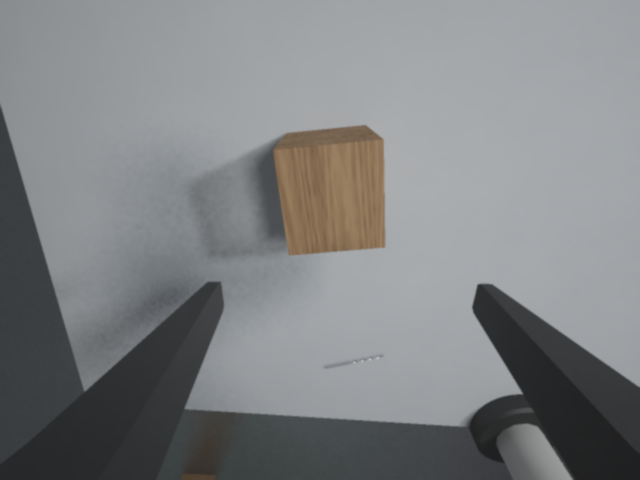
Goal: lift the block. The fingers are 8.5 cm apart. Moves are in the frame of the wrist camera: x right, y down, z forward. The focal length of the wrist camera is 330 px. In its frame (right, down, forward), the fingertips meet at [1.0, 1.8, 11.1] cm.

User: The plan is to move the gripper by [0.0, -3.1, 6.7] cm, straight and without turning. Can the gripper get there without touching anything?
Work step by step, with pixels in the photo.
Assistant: Path of the gripper's tip: [348, 294] to [338, 217]
Height above the table: 16.2 cm to 8.8 cm
Nothing is in the way.
Answer: Yes.

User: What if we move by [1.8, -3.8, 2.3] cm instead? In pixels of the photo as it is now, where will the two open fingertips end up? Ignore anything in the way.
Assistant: [283, 189] and [491, 191]

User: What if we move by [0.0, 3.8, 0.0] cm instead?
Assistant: [222, 407] and [474, 409]
